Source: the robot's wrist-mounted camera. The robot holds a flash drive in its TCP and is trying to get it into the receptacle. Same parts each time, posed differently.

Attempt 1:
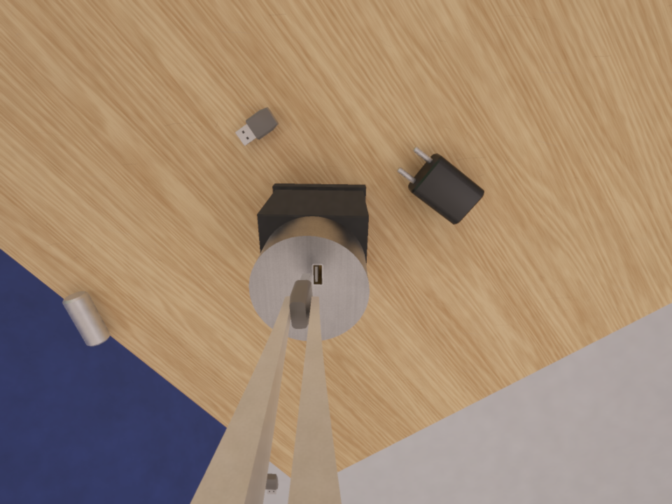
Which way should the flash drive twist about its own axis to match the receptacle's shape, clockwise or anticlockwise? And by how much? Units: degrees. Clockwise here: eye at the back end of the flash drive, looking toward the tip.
Clockwise, 4.1°
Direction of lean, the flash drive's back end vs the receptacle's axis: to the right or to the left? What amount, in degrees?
Left, 2.3°
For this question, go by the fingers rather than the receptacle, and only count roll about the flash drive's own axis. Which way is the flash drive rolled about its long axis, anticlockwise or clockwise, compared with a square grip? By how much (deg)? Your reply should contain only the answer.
Anticlockwise, 4.1°

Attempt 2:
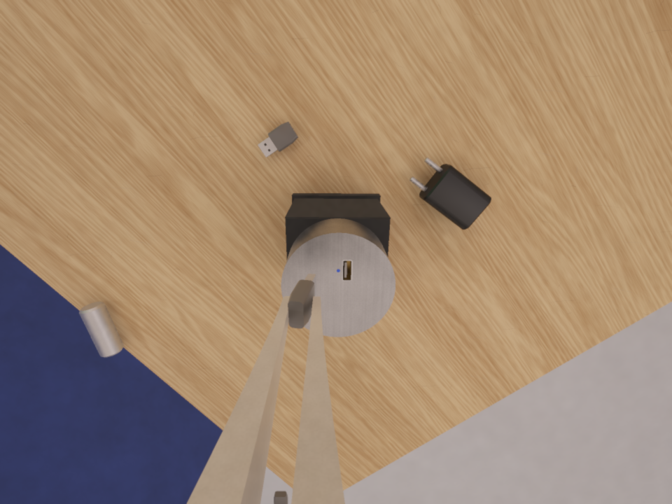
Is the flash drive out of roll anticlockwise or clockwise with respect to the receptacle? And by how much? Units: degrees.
0.0°
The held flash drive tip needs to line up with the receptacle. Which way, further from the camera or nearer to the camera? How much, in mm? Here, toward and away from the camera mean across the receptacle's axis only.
Further, 1.4 mm
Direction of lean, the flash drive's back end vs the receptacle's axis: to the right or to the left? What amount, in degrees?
Left, 10.9°
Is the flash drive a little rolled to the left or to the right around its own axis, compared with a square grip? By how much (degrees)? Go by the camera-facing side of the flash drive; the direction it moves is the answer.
Left, 0.3°

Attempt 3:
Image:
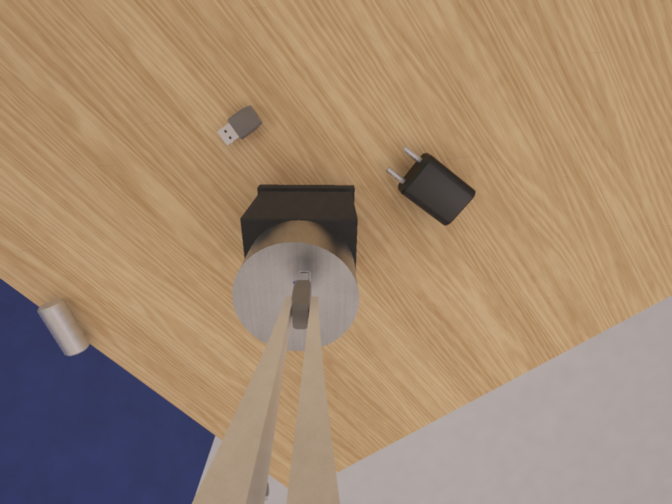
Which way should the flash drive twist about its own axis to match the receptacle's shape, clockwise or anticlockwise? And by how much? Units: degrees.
0.0°
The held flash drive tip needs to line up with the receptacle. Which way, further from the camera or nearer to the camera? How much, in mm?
0.0 mm
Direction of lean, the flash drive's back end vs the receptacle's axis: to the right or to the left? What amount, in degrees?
0.0°
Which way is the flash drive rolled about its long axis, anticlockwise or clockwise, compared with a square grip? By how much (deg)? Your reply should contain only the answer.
0.0°

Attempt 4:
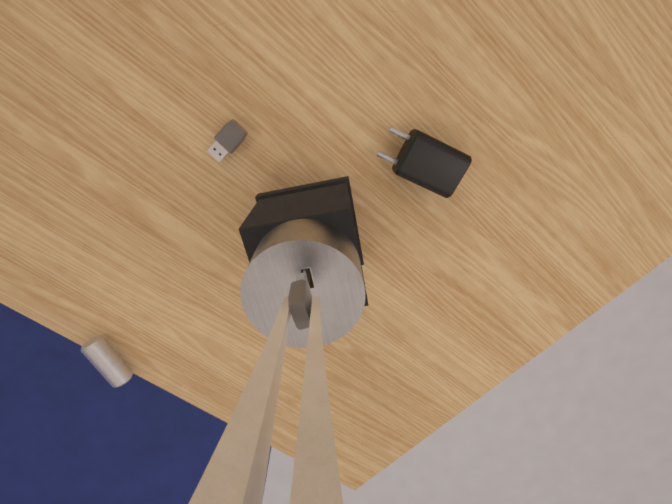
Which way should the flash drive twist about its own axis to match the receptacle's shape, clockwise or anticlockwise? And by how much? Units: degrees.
Clockwise, 5.2°
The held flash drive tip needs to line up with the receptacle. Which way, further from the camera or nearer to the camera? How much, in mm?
Nearer, 1.0 mm
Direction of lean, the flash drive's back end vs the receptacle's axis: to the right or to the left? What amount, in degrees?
Right, 0.8°
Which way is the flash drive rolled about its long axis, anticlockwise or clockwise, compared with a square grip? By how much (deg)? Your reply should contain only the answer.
Anticlockwise, 16.6°

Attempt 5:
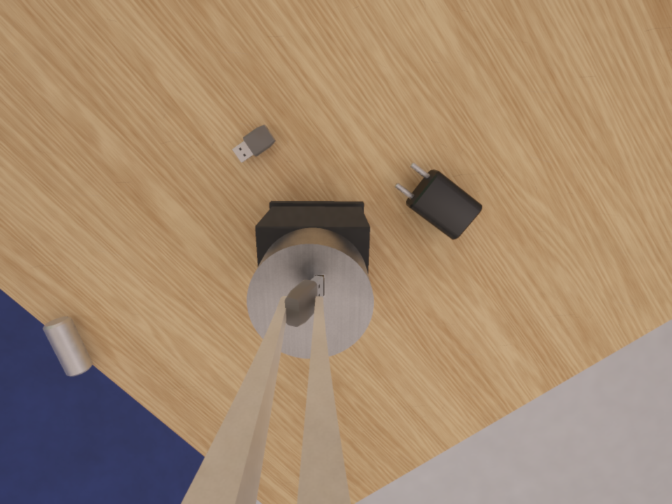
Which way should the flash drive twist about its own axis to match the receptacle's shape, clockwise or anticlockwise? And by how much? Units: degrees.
0.0°
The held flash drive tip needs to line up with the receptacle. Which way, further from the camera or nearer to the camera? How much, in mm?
Further, 0.1 mm
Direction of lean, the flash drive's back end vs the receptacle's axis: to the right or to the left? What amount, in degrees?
Left, 21.7°
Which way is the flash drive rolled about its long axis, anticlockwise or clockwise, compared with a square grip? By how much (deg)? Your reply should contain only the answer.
Anticlockwise, 0.1°

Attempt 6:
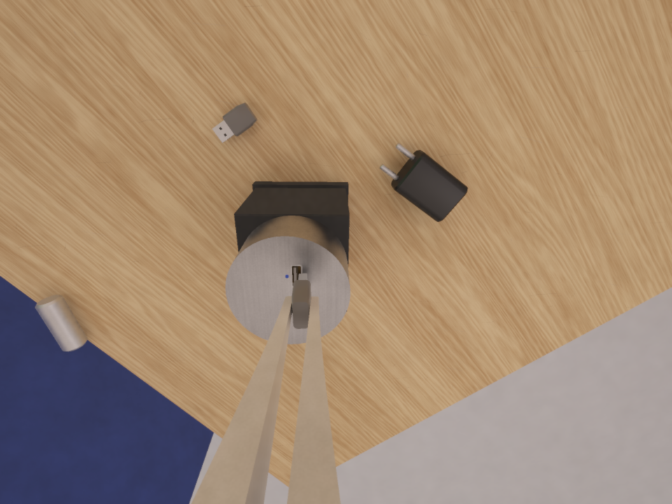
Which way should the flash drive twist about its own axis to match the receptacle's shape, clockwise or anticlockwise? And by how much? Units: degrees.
Clockwise, 0.7°
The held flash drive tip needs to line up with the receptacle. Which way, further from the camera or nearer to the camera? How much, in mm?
Nearer, 1.2 mm
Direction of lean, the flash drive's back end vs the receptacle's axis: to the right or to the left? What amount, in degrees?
Right, 1.5°
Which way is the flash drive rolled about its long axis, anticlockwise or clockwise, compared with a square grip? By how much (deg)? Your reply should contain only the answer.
Anticlockwise, 0.7°

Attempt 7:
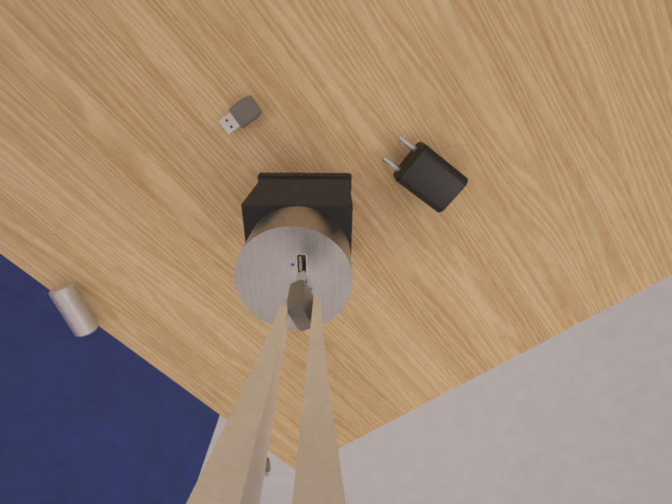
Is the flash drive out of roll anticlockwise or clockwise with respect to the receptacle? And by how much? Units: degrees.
Anticlockwise, 23.8°
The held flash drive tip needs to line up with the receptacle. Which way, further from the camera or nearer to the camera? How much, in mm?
Nearer, 1.0 mm
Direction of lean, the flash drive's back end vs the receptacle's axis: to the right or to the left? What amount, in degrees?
Left, 0.2°
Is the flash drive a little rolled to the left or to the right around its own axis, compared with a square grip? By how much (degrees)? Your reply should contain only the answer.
Left, 23.8°

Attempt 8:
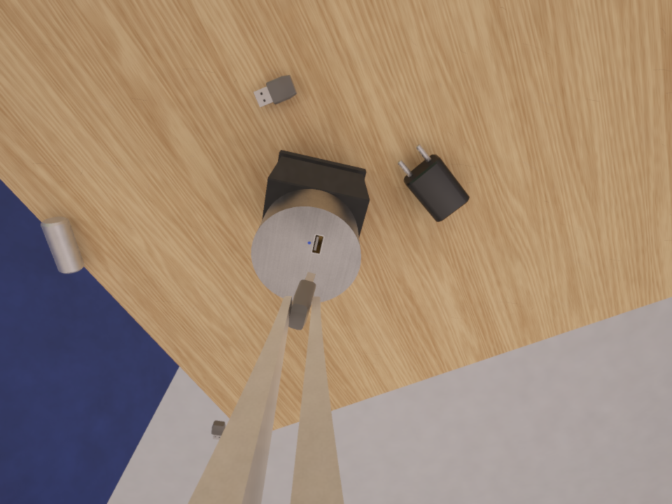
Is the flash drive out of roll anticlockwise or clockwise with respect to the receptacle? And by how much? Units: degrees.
Clockwise, 1.4°
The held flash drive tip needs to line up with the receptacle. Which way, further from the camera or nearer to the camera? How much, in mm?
Nearer, 5.1 mm
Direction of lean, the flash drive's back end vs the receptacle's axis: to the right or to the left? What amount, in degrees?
Left, 6.2°
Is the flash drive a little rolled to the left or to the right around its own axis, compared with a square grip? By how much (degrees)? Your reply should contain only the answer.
Right, 13.6°
